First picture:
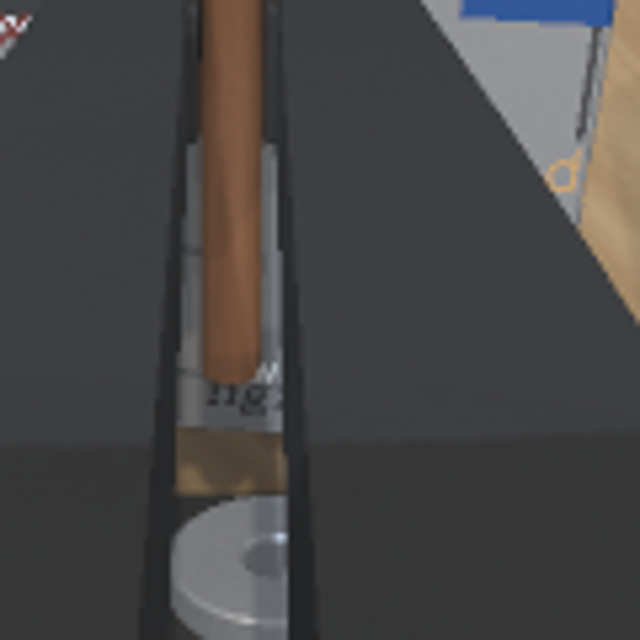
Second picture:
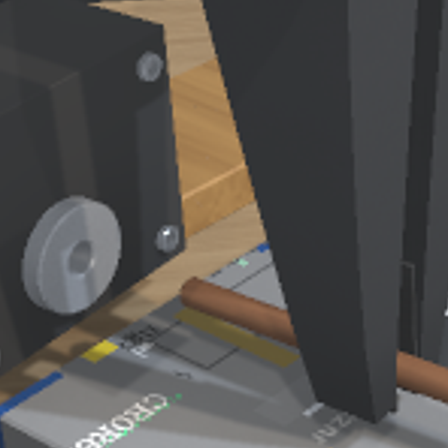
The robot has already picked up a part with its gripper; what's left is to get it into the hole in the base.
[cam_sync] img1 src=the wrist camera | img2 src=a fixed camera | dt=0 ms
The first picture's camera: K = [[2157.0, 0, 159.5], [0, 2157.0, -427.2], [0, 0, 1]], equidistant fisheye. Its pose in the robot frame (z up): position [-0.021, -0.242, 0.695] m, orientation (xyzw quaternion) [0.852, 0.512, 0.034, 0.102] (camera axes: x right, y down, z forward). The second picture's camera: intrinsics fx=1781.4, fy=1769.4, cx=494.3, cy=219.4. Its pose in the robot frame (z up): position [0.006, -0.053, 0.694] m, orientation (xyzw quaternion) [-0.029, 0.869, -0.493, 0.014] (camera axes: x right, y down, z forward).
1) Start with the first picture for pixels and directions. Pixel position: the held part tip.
(230, 374)

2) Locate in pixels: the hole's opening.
(276, 555)

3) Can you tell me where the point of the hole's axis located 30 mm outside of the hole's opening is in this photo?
(281, 276)

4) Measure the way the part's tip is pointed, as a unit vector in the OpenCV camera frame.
[0.01, 0.98, 0.21]

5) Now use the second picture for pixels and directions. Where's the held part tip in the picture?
(187, 290)

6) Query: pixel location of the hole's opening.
(82, 259)

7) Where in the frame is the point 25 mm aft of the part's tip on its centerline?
(311, 336)

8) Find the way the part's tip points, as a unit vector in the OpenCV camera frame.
[-0.85, -0.27, 0.45]

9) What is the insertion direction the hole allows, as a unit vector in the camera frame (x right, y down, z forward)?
[-0.85, -0.27, 0.45]

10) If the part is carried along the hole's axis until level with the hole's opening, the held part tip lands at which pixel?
(101, 258)

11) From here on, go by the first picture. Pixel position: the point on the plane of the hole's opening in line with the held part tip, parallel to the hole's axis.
(229, 540)

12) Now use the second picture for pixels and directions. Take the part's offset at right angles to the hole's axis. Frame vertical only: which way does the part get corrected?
Toward the bottom

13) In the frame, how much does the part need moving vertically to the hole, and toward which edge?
1.1 mm, toward the bottom edge

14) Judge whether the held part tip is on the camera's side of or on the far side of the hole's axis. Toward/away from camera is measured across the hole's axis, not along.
far side

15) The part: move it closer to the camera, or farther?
Closer
